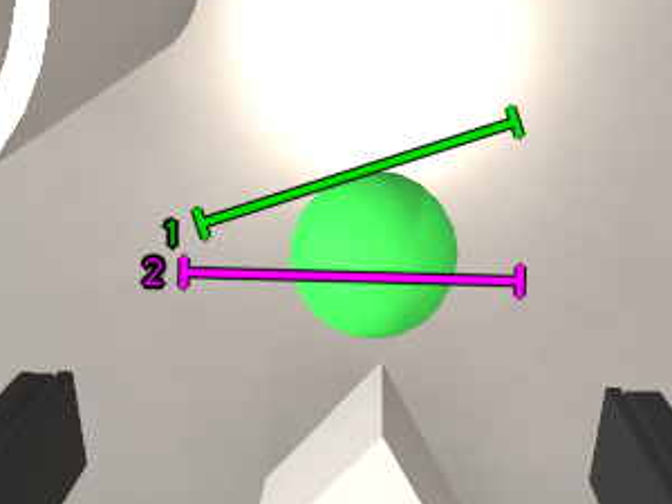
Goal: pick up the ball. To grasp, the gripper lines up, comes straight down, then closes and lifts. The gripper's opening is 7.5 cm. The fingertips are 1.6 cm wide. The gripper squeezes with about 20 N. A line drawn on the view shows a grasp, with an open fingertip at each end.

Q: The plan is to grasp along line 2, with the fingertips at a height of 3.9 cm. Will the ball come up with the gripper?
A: No.
